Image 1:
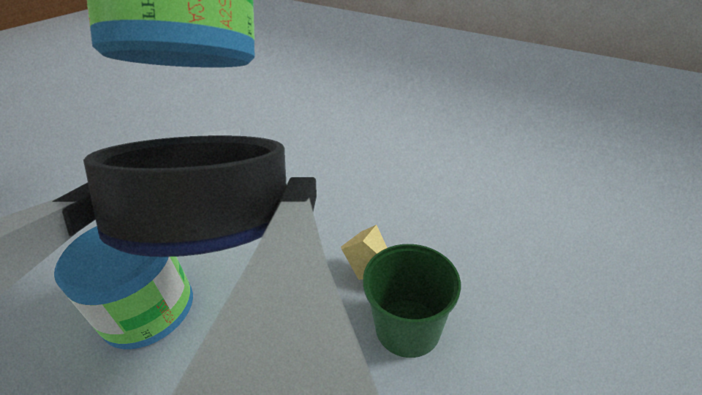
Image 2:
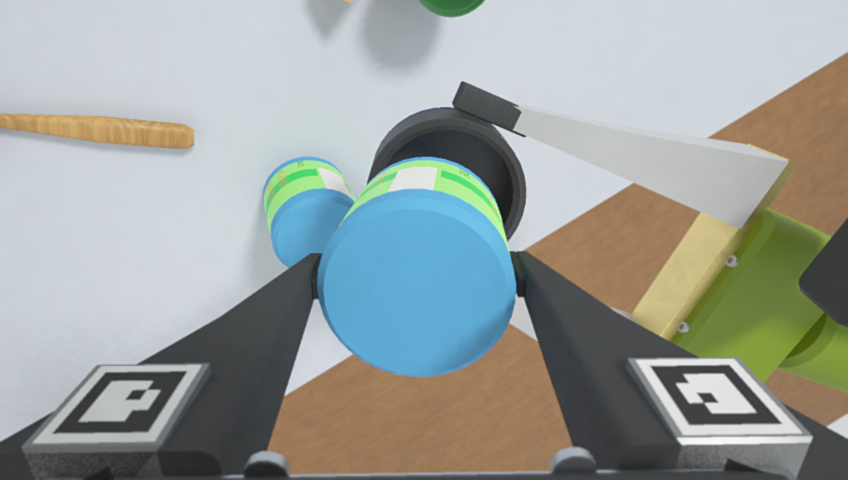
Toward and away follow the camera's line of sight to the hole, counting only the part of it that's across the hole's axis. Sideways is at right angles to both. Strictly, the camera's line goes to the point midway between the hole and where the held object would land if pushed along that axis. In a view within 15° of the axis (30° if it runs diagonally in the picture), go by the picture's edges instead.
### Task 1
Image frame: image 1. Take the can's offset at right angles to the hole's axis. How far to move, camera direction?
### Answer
7.4 mm toward the camera.
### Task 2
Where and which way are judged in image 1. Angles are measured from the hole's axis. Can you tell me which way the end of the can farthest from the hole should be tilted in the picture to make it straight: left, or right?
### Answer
Left
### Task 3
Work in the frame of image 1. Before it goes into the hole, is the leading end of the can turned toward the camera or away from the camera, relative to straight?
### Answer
toward
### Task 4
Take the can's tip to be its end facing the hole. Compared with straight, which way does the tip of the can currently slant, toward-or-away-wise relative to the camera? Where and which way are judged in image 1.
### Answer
Toward the camera
